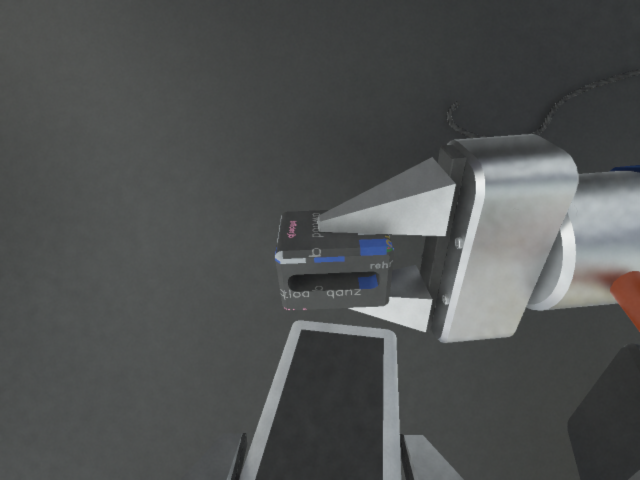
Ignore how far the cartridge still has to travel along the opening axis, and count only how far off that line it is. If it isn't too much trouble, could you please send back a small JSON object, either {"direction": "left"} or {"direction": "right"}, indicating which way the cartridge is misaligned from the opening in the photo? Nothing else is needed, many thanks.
{"direction": "right"}
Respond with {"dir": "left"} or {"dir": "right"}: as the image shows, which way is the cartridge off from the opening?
{"dir": "right"}
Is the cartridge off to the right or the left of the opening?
It's off to the right.
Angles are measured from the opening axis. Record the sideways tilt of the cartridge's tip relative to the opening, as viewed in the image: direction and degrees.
Right, 10°
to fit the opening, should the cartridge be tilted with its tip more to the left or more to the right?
left
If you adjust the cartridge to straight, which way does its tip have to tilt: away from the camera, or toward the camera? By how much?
Toward the camera, 8 degrees
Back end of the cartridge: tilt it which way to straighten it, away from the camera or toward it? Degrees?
Away from the camera, 8°
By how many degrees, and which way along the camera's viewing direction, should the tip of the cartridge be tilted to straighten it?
8° toward the camera
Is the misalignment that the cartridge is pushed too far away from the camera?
Yes
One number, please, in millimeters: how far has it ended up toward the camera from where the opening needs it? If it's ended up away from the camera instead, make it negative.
-3.4 mm
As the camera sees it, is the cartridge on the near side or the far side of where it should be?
the far side
